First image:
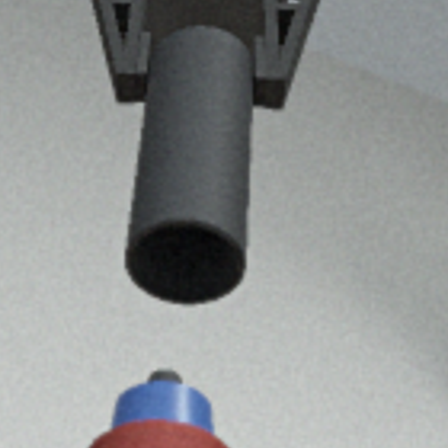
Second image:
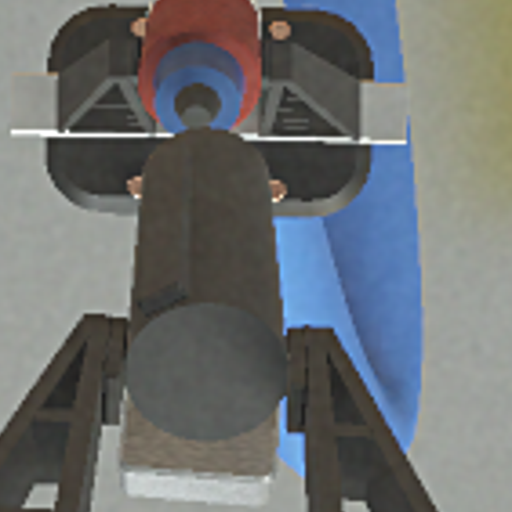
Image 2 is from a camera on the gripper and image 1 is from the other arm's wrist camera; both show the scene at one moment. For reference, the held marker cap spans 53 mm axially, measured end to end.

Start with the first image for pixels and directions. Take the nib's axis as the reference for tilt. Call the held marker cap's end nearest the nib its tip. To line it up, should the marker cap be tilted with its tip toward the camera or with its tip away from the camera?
Tilt it 4° with its tip away from the camera.
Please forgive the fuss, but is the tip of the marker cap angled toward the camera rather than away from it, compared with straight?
Yes
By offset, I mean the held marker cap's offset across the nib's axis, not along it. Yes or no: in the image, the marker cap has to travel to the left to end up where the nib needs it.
Yes
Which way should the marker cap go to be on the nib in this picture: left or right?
left
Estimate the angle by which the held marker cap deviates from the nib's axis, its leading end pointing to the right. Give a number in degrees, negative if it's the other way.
-2
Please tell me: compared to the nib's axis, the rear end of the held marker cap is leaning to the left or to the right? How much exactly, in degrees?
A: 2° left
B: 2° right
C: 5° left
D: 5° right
B
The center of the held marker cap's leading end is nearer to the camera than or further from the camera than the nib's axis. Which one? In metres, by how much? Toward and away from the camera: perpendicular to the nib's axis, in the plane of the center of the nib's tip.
0.000 m
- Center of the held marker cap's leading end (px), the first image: [185, 264]
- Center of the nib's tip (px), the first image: [165, 378]
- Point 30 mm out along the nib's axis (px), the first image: [173, 228]
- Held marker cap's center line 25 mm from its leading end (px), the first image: [193, 162]
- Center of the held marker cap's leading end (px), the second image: [205, 185]
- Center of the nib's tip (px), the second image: [196, 119]
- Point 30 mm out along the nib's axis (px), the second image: [189, 209]
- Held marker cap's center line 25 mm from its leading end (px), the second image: [206, 263]
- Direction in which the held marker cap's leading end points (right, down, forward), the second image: [-0.03, -0.56, 0.83]
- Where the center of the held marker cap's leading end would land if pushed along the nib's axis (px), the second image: [209, 120]
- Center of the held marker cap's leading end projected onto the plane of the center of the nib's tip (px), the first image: [179, 378]
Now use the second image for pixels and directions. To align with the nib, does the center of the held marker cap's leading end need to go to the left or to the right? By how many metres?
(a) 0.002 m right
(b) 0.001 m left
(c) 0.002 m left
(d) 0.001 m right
c
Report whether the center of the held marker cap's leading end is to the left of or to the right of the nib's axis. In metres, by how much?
0.002 m right
